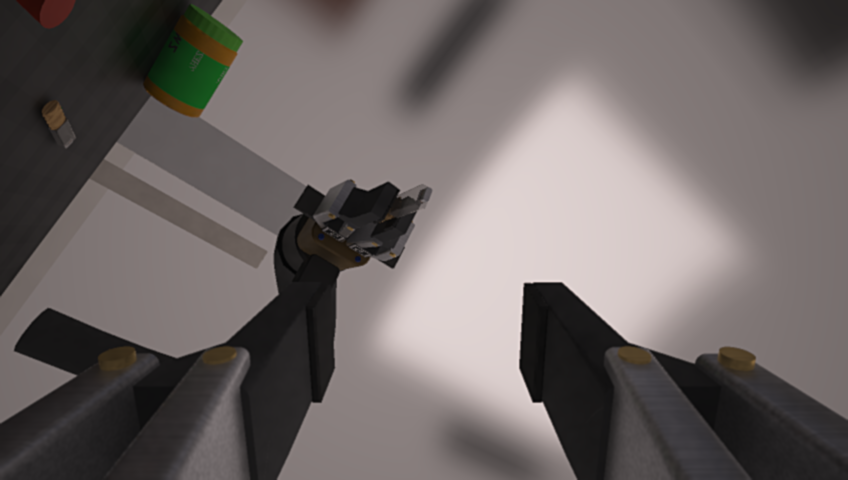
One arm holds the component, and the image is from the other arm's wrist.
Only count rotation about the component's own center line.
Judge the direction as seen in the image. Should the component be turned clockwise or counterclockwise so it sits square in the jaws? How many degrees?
7.8° clockwise
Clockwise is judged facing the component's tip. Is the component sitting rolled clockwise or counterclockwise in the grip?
counterclockwise
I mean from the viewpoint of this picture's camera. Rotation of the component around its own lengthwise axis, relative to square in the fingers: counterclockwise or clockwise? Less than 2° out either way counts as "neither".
counterclockwise
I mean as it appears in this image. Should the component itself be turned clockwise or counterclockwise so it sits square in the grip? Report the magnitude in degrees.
7.8° clockwise
